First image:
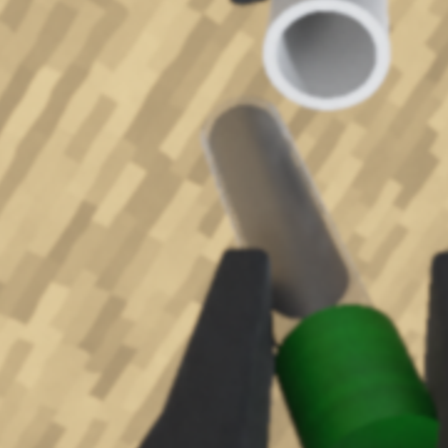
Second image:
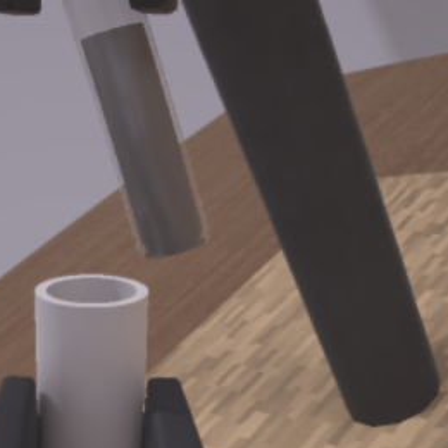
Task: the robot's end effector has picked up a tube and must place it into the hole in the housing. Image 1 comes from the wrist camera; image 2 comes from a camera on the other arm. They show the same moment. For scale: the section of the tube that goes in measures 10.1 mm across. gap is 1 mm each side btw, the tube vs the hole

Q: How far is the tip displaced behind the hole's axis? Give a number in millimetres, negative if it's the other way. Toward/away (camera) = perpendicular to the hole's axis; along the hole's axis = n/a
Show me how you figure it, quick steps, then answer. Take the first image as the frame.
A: The first image: tip at [240, 129], hole at [326, 55]
The second image: tip at [175, 247], hole at [91, 289]
Let g be the gap along the axis, d the offset away from the first image's camera, and s the offset to the right in the first image
s ≈ -9.2 mm
In the first image it looks 9.3 mm out along the axis: 0.47 g + 0.88 d + 0.06 s = 9.3
In the second image it looks 6.0 mm out along the axis: 0.96 g + 0.27 d + 0.09 s = 6.0
Solving: g = 4.7 mm, d = 8.7 mm
Answer: +8.7
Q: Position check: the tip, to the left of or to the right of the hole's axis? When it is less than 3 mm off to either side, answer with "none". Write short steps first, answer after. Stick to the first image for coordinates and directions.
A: Tip at [240, 129], hole at [326, 55]
Gap along the axis ≈ 4.6 mm
Pushed straight in, it lands at [243, 109]
Its miss has a component of 75.9 px to the left
Scale that way ≈ 8.28 px/mm
Offset = 75.9 / 8.28 = 9.2 mm
Answer: Left
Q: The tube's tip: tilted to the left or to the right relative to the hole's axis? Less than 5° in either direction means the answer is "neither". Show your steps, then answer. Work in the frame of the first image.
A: Tip at [240, 129]
50 mm back along its center line: [365, 422]
If it were straight, that would be at [192, 439]
The difference has a component of 171.4 px to the right
At about 11.65 px/mm, that's 171.4 / 11.65 = 14.7 mm
Its rear end leans asin(14.7 / 50) = 17° that way, so its tip points to the left
Answer: Left
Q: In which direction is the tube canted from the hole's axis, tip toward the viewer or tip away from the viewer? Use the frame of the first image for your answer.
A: Away
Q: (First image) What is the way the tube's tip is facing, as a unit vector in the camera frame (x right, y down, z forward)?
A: [-0.26, -0.60, 0.76]
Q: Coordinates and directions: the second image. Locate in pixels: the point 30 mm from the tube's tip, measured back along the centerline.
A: [113, 37]
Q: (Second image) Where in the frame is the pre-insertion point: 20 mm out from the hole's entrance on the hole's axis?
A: [92, 139]
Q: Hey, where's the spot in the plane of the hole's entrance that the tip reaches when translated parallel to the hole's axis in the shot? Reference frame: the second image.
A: [174, 279]
